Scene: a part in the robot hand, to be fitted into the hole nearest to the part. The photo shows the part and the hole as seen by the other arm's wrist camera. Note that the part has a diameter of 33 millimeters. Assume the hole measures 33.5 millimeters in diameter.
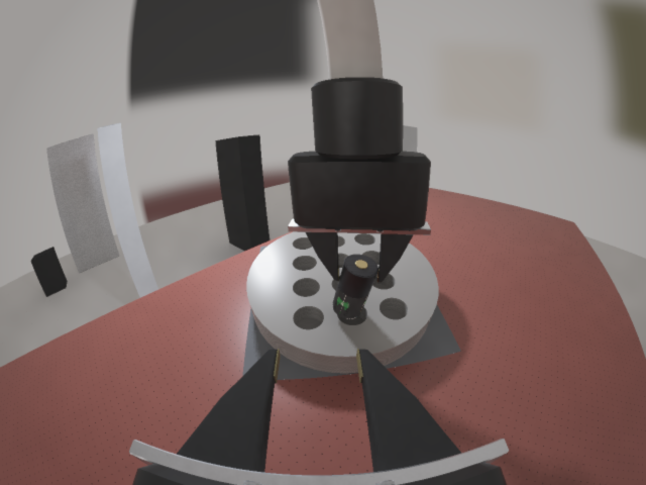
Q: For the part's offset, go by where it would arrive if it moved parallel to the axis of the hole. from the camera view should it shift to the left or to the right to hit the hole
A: to the right
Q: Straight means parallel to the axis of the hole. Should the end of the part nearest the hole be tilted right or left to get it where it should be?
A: right
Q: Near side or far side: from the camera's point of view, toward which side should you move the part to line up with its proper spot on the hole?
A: Near side
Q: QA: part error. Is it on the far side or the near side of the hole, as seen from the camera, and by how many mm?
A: Far side, 2.6 mm
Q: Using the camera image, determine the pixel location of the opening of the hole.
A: [352, 313]
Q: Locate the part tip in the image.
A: [347, 307]
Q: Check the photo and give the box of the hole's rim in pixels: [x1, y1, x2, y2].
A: [337, 302, 367, 325]
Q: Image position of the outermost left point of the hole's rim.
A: [337, 312]
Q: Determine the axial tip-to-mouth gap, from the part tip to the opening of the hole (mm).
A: 6.9
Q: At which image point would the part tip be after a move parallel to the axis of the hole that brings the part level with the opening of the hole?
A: [346, 311]
